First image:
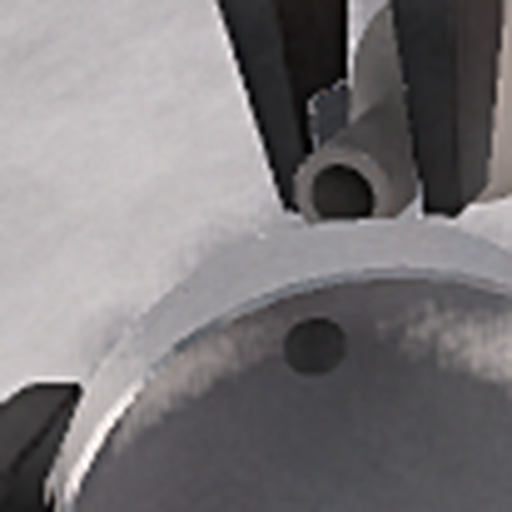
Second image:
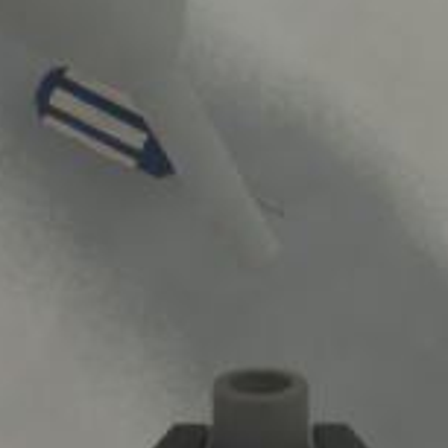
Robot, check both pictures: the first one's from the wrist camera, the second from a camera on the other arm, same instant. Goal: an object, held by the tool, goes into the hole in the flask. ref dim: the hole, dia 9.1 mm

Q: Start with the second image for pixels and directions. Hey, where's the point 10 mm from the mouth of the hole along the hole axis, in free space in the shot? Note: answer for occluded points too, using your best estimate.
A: [260, 315]

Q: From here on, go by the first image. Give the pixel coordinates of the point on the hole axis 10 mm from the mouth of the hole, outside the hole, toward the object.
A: [312, 223]

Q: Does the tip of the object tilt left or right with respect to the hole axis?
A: Left

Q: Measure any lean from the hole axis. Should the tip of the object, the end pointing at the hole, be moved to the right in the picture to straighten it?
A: Yes

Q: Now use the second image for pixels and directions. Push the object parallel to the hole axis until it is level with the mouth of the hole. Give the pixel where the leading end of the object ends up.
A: [260, 383]

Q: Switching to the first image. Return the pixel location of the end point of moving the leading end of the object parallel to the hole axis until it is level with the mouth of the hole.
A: [342, 196]

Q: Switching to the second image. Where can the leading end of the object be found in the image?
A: [260, 260]

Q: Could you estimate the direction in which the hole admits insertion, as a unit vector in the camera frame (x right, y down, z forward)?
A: [0.00, 0.99, 0.16]

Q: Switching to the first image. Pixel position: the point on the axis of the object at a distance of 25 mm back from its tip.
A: [311, 333]

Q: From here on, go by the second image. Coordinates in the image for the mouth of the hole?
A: [260, 382]

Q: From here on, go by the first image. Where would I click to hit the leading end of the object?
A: [286, 245]

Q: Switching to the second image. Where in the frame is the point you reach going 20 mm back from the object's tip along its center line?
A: [187, 136]

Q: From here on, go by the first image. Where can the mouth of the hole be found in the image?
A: [342, 197]
